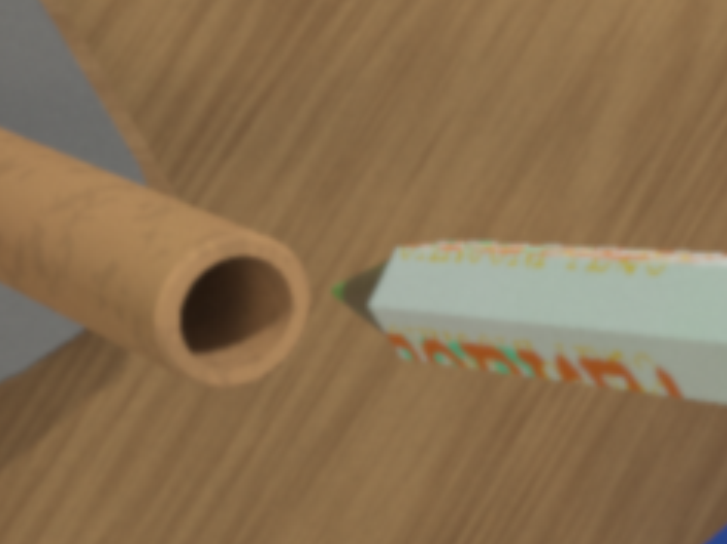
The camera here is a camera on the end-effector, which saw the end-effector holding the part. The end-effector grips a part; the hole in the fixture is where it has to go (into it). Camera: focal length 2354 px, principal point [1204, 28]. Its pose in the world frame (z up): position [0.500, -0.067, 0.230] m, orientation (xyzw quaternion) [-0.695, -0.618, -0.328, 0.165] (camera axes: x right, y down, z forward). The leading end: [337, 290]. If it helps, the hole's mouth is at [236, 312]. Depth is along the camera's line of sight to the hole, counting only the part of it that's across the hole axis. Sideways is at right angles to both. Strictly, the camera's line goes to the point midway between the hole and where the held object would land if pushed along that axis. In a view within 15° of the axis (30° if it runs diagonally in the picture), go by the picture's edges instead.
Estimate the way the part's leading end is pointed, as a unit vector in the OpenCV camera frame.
[-0.66, 0.05, 0.75]

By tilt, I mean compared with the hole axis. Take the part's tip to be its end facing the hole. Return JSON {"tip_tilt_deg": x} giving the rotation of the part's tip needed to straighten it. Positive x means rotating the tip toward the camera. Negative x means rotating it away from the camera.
{"tip_tilt_deg": 9}

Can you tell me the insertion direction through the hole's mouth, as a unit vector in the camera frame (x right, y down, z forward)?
[-0.72, -0.13, 0.68]

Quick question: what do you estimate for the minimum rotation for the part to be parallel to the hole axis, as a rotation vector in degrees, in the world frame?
[-3, 11, -1]

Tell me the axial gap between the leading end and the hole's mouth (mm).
17.8 mm

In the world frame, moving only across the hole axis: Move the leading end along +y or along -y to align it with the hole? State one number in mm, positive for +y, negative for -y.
0.9

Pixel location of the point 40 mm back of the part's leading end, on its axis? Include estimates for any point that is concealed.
[649, 319]

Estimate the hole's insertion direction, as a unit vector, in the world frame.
[0.03, -0.09, -1.00]

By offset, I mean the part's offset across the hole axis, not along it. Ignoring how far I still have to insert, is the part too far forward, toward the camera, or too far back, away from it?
It's too far forward.

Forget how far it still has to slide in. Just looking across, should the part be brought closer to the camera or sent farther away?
farther away

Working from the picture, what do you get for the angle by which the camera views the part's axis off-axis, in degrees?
22°

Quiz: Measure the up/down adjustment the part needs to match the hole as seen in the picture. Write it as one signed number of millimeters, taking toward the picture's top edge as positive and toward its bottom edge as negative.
-3.8 mm

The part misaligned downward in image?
No

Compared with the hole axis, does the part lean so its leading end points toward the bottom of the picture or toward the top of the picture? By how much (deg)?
down, 6°

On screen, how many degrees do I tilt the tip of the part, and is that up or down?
6°, up
